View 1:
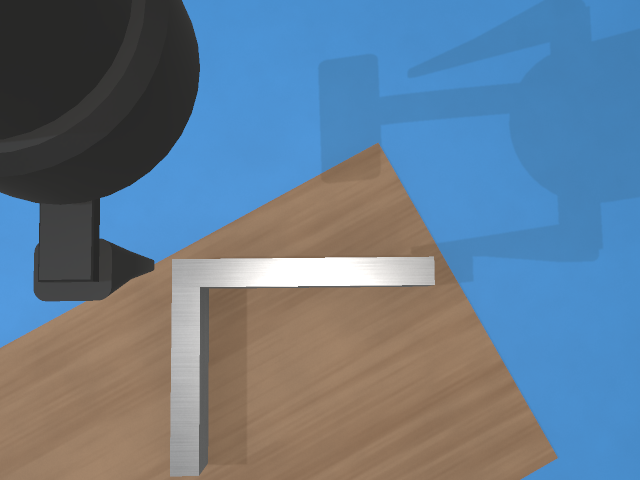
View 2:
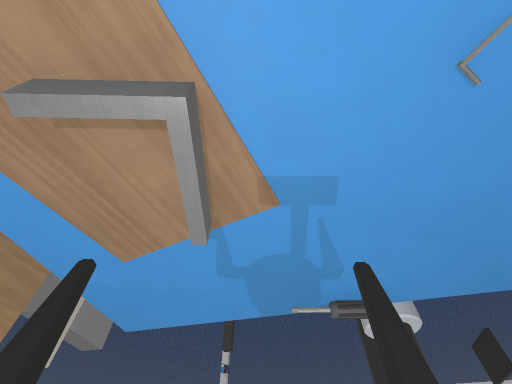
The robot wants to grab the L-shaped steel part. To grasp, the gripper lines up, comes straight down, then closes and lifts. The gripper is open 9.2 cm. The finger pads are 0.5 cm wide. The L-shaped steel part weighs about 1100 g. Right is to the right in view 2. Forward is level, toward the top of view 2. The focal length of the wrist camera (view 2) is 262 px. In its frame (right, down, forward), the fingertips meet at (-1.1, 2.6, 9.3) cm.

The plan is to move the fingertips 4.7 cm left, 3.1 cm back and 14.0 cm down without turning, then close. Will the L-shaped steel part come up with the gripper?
Yes

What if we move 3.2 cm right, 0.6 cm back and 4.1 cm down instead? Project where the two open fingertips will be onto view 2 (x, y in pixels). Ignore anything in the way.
(206, 199) and (392, 202)

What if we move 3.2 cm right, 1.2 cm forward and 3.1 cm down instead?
(196, 182) and (416, 185)

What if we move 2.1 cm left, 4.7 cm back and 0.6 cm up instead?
(82, 337) and (287, 339)

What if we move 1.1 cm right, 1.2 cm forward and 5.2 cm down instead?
(159, 156) and (351, 159)
